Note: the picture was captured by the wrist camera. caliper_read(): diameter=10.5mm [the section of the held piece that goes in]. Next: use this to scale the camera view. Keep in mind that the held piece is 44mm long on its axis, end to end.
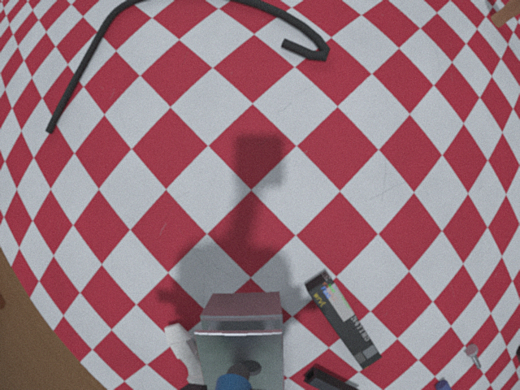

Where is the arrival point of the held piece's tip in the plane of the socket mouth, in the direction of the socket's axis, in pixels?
[240, 366]
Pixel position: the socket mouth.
[250, 368]
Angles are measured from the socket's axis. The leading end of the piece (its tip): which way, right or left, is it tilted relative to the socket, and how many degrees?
Right, 6°
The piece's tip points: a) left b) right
b
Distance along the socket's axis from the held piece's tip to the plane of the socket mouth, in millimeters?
2.3 mm
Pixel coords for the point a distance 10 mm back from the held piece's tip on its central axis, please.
[235, 382]
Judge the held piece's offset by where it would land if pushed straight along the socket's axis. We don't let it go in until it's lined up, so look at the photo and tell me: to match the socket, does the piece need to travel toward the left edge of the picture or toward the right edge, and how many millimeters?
Toward the right edge, 4.6 mm
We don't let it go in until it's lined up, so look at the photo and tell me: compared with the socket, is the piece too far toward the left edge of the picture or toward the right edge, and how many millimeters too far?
Toward the left edge, 4.6 mm
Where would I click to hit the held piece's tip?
[240, 369]
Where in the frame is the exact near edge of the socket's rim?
[251, 359]
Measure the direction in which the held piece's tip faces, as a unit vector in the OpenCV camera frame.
[0.13, 0.01, 0.99]
